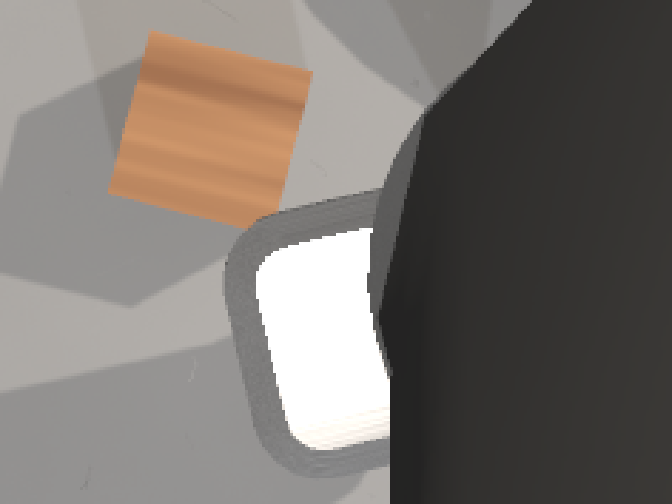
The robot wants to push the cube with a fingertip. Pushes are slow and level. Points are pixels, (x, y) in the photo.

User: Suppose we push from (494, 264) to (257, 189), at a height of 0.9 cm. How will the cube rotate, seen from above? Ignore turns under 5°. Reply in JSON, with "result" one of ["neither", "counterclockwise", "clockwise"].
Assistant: {"result": "clockwise"}
